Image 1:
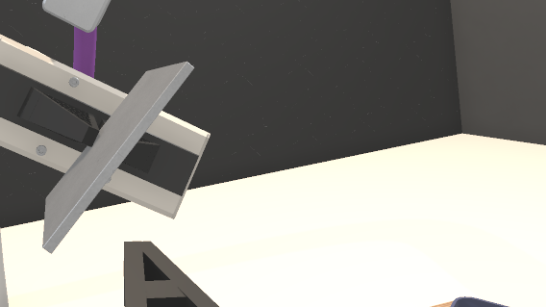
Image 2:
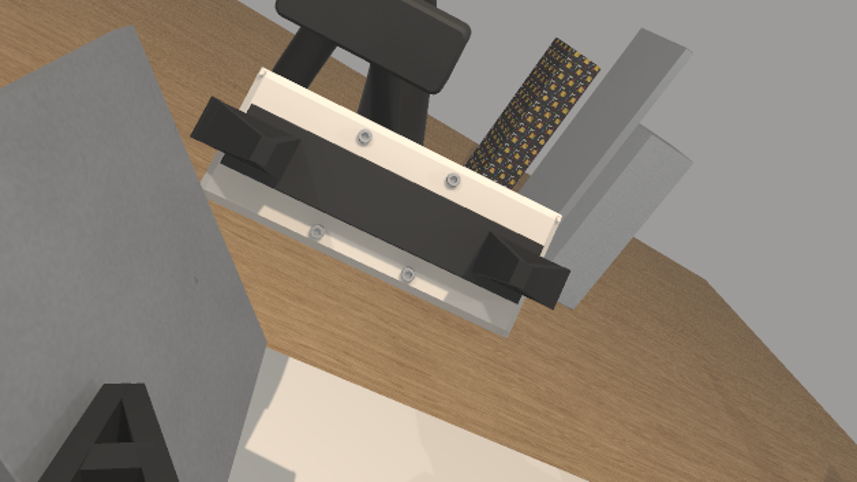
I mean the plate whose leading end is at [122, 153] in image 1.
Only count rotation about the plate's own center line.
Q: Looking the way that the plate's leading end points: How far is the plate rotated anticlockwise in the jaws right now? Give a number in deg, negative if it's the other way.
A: 14

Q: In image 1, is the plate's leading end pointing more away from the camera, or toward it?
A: toward

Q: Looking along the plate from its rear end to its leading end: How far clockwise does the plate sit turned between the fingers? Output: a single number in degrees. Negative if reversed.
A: -14

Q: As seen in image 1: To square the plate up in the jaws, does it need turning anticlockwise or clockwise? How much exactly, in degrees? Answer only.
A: 14 degrees anticlockwise

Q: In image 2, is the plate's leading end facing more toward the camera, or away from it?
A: away
